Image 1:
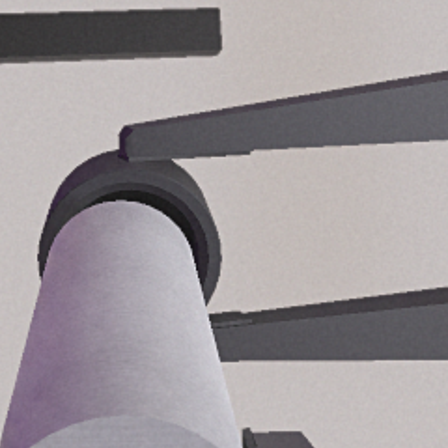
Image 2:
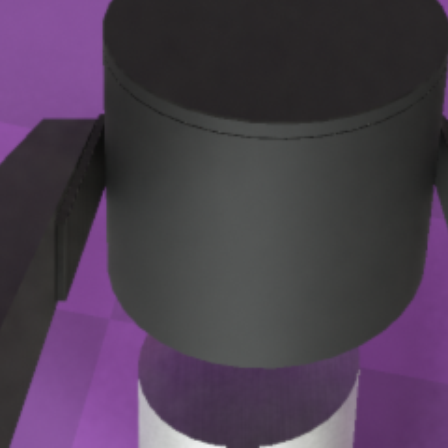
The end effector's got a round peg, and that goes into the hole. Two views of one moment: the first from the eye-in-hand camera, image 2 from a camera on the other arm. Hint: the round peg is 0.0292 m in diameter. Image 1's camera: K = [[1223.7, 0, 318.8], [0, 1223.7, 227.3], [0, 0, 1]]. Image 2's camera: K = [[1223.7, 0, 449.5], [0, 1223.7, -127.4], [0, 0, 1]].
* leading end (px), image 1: (120, 273)
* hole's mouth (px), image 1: (130, 259)
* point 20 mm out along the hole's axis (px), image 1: (131, 281)
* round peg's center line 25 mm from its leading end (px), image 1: (121, 305)
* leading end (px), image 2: (250, 356)
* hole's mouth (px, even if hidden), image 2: (269, 248)
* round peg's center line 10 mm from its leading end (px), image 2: (248, 411)
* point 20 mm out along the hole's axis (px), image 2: (263, 366)
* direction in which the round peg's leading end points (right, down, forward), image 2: [0.09, -0.91, -0.41]
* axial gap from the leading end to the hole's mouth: 20.3 mm
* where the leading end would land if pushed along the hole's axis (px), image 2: (255, 237)
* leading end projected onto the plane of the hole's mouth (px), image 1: (121, 251)
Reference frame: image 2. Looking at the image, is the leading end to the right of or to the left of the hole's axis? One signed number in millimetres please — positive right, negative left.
-1.8
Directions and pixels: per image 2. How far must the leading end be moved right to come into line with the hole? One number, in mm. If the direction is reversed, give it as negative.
1.8
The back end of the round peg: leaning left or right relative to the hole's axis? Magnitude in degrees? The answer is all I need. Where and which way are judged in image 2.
0.3 degrees right
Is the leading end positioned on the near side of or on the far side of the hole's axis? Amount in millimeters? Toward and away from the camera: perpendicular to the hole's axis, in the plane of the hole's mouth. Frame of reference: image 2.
2.0 mm to the far side
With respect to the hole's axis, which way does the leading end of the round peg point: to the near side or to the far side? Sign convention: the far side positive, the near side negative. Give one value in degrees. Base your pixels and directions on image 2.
0.1
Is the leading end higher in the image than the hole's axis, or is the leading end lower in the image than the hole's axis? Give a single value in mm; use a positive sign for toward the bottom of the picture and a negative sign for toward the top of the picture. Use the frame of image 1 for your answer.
-1.8
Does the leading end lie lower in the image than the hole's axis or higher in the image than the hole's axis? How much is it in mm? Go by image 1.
1.8 mm higher
